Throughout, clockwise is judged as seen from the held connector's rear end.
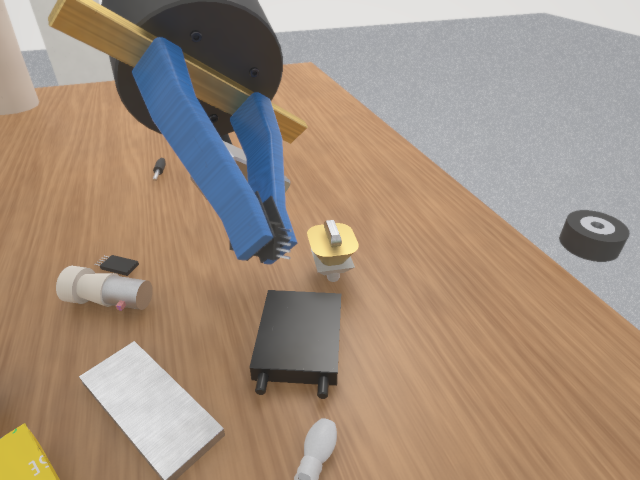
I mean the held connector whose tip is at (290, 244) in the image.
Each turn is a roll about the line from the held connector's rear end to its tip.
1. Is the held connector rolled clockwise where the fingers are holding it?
yes
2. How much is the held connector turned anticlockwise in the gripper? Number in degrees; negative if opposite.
-16
